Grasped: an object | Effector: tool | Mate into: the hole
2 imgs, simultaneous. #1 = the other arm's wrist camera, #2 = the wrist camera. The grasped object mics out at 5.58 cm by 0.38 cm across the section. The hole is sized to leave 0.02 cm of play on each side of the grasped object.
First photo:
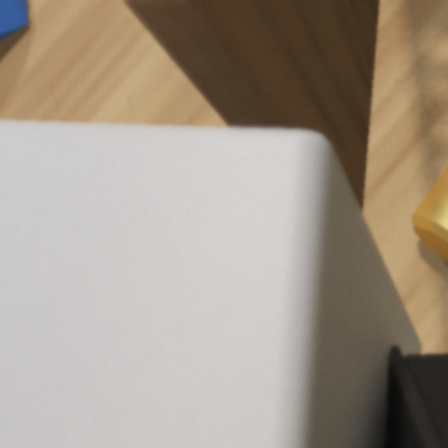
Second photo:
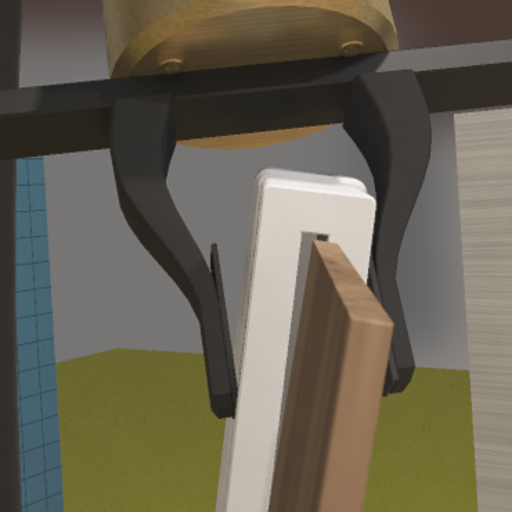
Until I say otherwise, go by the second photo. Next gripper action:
Roll the object 2.5° anticlockwise, as seen from its tail end. Then slide it straight in.
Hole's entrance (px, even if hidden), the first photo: x=264, y=270
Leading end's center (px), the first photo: x=275, y=155
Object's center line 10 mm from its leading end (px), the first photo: x=287, y=16
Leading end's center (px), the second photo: x=295, y=422
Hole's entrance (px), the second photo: x=293, y=408
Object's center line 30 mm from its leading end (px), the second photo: x=303, y=493
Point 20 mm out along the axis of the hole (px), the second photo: x=298, y=447
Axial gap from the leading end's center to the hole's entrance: 8 mm
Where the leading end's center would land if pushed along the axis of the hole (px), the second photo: x=293, y=407
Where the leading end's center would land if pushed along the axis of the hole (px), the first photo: x=265, y=270
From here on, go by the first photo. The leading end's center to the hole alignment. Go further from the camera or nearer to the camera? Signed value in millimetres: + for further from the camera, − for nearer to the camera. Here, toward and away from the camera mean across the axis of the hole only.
0
